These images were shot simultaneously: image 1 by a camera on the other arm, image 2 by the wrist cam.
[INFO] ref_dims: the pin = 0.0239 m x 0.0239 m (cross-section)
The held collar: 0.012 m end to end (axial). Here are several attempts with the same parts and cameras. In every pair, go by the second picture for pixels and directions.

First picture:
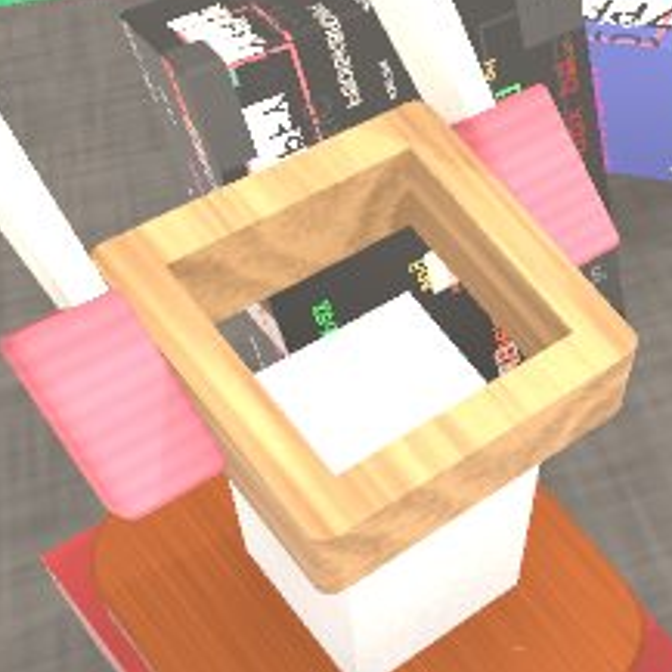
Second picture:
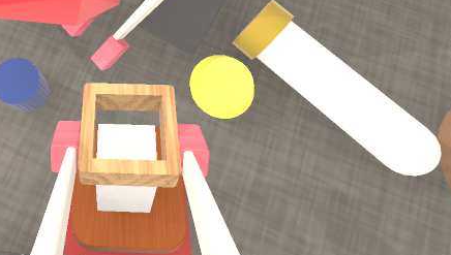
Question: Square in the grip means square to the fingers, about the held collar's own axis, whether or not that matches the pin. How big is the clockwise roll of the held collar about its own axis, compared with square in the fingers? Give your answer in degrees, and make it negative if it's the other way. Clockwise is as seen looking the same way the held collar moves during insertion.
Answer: 0

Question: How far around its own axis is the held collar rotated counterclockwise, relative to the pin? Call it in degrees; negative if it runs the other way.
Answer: 0

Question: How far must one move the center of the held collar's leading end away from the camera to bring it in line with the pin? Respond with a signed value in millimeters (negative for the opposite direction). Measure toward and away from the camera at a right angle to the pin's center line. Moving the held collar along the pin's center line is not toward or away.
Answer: 0

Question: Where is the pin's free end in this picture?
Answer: (126, 151)

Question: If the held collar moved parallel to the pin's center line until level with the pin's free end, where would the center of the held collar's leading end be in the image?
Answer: (126, 151)

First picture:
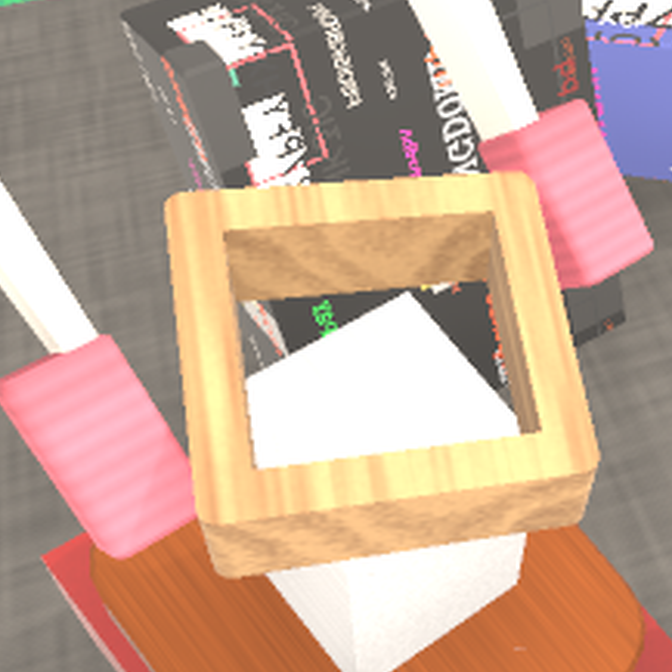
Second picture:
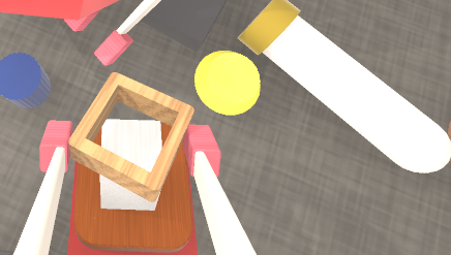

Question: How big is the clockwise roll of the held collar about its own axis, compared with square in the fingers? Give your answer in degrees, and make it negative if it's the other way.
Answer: 27

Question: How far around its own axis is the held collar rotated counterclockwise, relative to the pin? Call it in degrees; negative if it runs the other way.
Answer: -27

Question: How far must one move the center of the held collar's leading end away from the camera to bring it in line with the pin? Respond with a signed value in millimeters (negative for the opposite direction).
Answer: 0

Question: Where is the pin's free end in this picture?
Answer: (131, 147)

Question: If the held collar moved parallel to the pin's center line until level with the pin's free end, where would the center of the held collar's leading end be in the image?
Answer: (130, 147)

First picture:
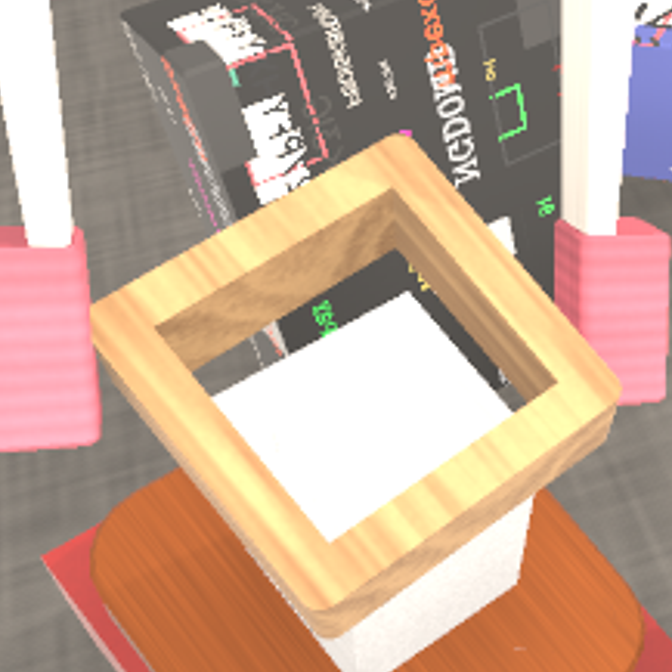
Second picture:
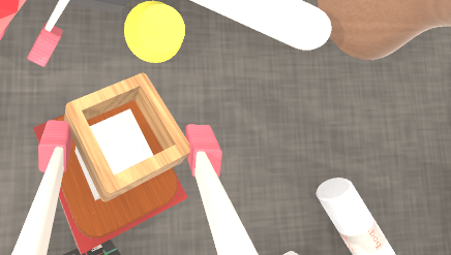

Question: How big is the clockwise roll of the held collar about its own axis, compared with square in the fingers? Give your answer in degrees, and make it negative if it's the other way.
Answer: -29

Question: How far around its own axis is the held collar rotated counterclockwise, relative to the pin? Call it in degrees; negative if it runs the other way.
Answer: 1

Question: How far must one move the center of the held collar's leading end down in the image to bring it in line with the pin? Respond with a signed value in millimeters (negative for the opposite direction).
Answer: 1

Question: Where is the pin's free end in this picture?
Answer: (117, 147)

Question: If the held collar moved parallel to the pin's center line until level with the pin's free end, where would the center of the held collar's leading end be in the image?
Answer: (120, 143)
